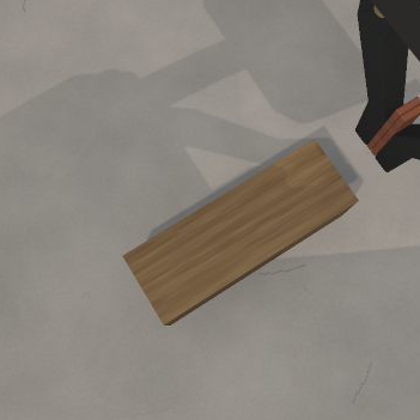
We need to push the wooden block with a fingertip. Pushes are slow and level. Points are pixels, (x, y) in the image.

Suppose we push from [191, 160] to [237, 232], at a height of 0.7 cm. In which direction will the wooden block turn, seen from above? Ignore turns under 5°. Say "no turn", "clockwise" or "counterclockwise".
no turn
